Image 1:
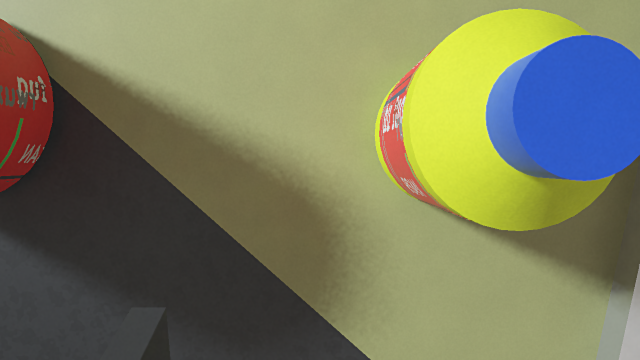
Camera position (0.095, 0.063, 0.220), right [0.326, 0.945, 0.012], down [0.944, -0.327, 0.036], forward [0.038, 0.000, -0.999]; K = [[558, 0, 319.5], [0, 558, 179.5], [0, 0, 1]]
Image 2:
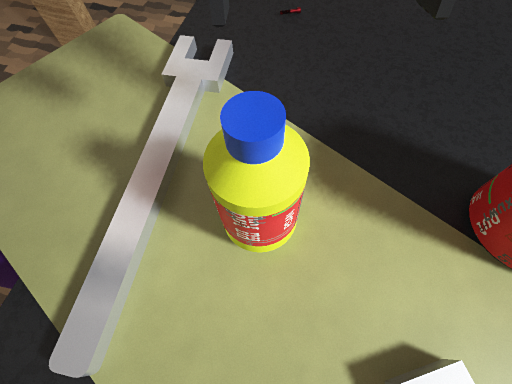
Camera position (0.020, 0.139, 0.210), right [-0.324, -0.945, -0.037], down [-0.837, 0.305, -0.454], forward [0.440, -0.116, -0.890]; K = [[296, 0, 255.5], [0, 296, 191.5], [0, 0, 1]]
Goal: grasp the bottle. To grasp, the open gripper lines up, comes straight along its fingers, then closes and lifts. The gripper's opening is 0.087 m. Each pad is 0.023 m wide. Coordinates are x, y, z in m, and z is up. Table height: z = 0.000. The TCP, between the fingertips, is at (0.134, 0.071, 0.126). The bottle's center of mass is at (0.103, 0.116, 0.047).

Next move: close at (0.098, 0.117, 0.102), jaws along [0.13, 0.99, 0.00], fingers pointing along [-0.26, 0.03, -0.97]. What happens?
It's held firmly, and lifts cleanly.
